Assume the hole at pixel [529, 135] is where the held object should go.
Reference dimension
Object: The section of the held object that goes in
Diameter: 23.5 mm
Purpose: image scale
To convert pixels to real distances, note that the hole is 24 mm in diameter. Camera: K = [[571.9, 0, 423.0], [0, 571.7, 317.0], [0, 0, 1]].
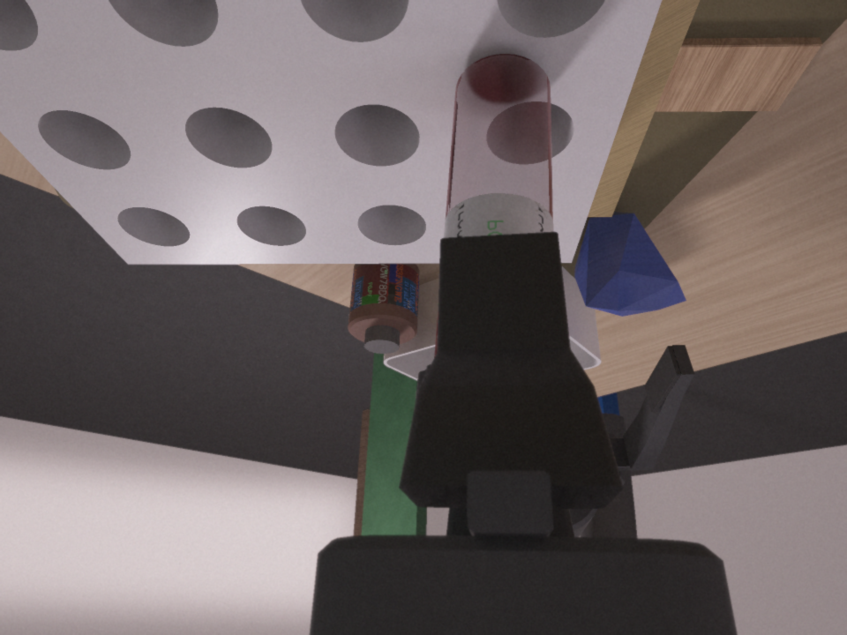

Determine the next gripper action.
Tilt the held object's back end 3 degrees right, pivoting on its tip. Move the held object 6.3 mm right and 18.8 mm farther from the camera. Then slide it straight in.
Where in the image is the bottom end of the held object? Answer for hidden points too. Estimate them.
x=502, y=90
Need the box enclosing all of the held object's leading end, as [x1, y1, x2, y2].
[460, 55, 545, 121]
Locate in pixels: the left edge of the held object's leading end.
x=460, y=94
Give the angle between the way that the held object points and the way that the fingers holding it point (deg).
3
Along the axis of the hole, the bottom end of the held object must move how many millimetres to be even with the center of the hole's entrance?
2.3 mm
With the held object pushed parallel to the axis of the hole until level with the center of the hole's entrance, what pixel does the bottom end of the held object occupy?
x=502, y=84
